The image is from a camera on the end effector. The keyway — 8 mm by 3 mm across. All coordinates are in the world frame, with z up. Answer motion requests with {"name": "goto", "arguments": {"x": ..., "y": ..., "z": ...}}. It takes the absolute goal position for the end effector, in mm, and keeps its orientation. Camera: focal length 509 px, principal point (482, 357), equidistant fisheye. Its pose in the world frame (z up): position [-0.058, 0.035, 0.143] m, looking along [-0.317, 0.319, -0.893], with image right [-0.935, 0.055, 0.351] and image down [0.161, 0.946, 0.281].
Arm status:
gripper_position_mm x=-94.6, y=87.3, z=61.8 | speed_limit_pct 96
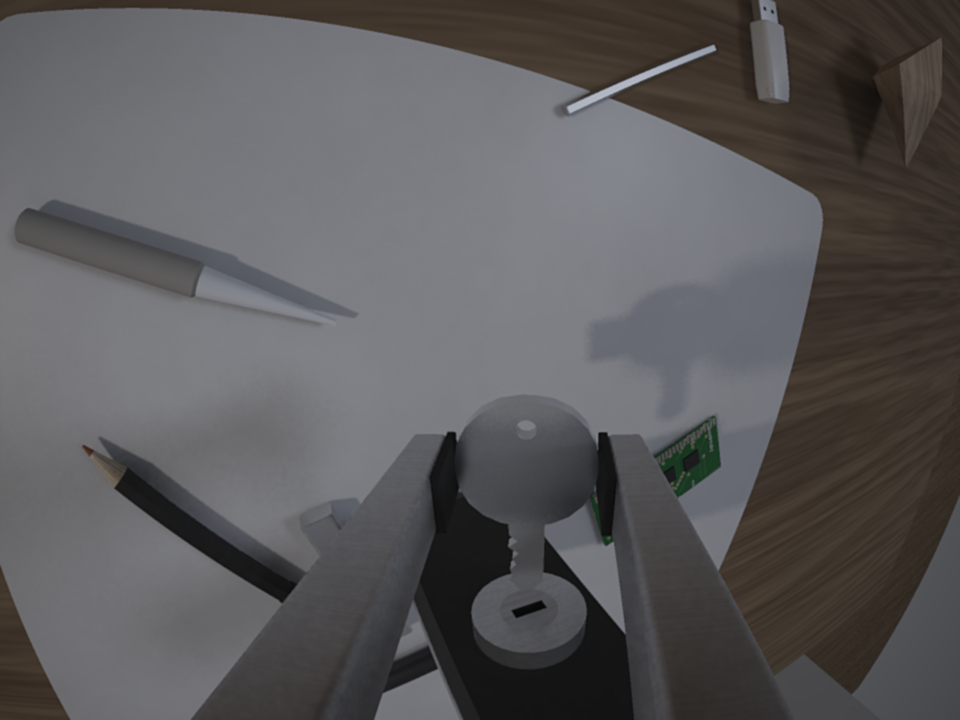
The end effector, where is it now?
x=-94.6, y=87.3, z=61.8
